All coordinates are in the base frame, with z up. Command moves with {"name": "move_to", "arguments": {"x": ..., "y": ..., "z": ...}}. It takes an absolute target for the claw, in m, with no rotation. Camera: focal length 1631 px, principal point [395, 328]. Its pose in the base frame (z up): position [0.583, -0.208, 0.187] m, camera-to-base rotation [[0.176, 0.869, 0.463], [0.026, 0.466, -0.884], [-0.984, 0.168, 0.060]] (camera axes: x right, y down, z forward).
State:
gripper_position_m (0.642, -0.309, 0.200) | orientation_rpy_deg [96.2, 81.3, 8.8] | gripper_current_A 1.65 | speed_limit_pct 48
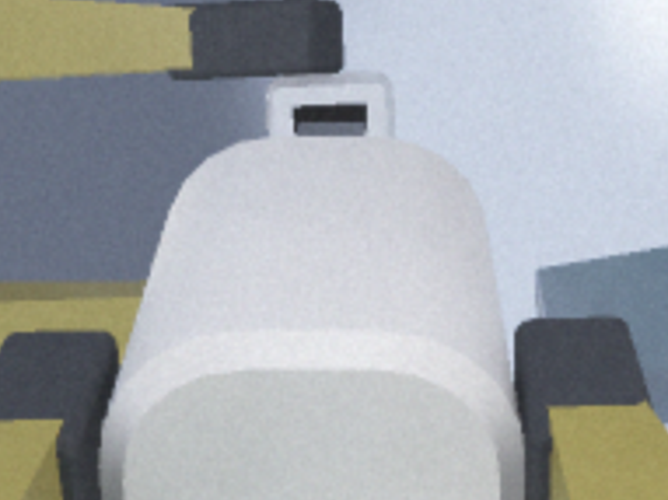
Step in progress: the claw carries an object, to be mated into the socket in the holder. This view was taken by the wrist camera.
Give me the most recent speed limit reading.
48%
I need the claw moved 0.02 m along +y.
{"name": "move_to", "arguments": {"x": 0.642, "y": -0.289, "z": 0.200}}
